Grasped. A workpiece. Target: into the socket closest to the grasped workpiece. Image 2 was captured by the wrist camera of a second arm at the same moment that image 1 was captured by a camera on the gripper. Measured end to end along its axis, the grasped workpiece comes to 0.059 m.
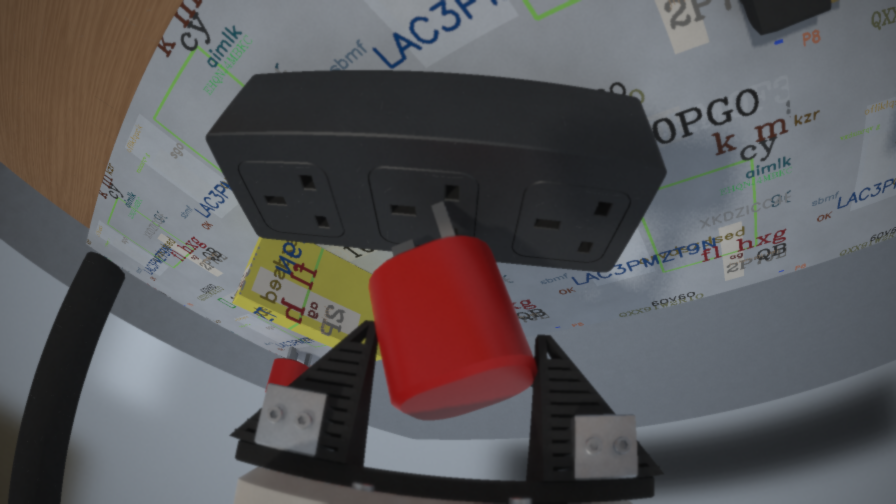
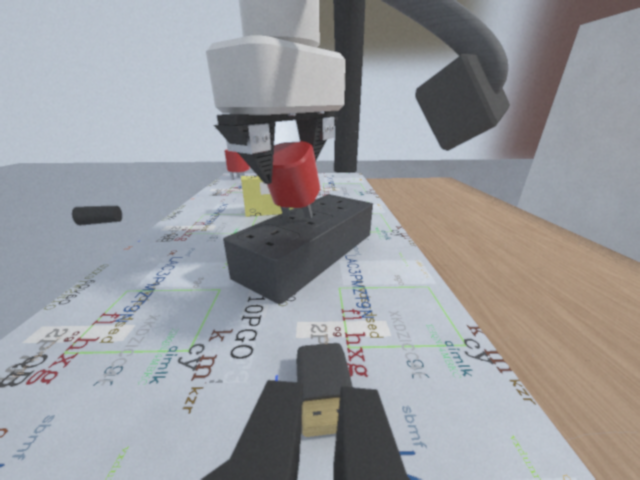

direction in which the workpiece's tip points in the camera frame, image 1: [-0.25, -0.77, 0.58]
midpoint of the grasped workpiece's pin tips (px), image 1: (423, 237)
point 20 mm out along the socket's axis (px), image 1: (414, 260)

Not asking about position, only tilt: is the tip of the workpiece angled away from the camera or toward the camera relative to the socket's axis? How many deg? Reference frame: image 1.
away, 6 deg
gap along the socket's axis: 6 mm

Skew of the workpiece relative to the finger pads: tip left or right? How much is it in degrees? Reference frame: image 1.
left, 20 deg
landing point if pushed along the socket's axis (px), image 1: (425, 223)
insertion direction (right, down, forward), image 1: [0.12, -0.82, 0.56]
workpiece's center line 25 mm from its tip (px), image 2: (295, 187)

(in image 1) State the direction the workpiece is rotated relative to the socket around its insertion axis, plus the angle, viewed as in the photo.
counterclockwise, 16°

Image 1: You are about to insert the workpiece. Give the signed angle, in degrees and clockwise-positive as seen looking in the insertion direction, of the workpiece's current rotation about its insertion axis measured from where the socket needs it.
-16°
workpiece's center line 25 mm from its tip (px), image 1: (440, 297)

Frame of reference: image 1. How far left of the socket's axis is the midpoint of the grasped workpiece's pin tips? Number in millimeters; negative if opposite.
-1

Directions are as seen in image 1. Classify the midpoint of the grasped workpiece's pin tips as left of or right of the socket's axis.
right
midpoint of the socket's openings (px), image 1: (424, 212)
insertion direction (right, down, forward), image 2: [0.00, 0.90, 0.44]
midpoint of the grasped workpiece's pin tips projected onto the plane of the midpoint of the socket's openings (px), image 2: (301, 215)
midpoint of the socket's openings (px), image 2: (306, 217)

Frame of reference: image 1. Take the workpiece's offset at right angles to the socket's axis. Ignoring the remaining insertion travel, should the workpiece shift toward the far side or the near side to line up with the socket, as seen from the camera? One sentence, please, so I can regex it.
It should shift toward the near side.

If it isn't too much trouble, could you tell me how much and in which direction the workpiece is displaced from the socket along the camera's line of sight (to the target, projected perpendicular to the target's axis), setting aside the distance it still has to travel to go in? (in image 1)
6 mm away from the camera
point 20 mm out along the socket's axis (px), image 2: (306, 196)

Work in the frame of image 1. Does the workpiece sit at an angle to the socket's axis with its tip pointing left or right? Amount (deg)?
left, 21 deg

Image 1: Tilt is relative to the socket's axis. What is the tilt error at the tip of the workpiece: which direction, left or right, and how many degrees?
Left, 21°
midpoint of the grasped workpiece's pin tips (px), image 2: (301, 209)
